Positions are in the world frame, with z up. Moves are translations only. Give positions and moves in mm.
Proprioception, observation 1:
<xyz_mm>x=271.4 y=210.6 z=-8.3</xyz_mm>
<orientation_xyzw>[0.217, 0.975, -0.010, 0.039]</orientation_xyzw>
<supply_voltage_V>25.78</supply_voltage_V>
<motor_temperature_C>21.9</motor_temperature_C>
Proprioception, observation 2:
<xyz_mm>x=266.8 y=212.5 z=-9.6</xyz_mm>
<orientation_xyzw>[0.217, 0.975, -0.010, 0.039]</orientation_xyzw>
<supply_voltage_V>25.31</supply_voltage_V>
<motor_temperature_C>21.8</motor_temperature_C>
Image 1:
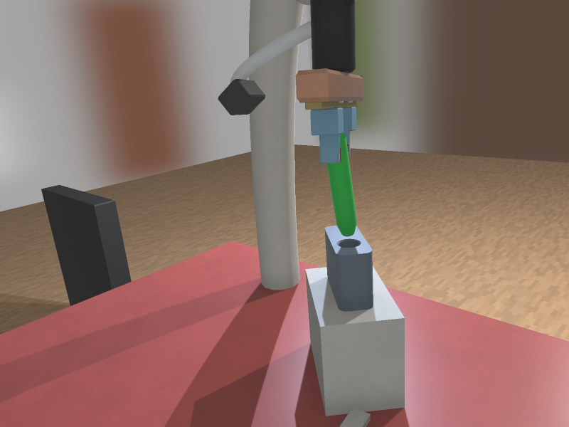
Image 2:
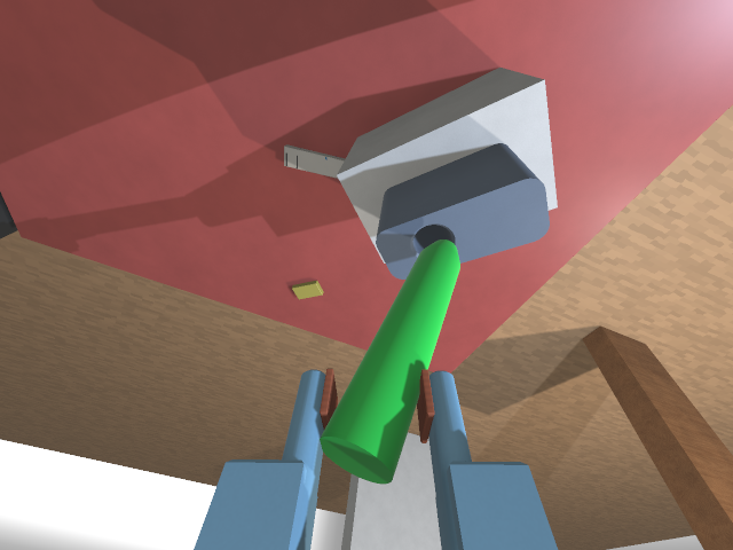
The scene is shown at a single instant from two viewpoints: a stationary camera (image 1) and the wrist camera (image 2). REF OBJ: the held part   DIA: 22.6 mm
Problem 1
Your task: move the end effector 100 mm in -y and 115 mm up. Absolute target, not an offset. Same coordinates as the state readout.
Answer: x=266.8 y=112.5 z=105.4
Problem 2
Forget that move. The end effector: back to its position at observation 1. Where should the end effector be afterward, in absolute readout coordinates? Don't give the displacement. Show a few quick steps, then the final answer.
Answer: Now at x=266.8 y=212.5 z=-9.6
Move by x=4.6 y=-1.9 z=1.3
x: 266.8 + 4.6 = 271.4
y: 212.5 - 1.9 = 210.6
z: -9.6 + 1.3 = -8.3
Answer: x=271.4 y=210.6 z=-8.3
